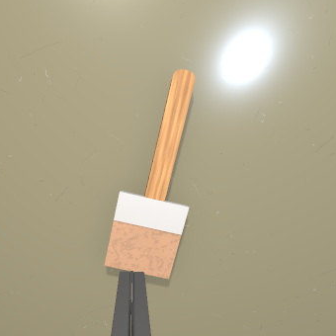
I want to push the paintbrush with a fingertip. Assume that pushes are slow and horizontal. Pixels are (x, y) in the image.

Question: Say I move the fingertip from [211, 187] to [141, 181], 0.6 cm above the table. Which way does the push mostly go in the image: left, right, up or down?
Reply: left

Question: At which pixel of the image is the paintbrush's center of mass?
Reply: [152, 204]

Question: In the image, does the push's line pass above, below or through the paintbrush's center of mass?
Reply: Above it

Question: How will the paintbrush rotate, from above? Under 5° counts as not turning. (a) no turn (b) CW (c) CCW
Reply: c
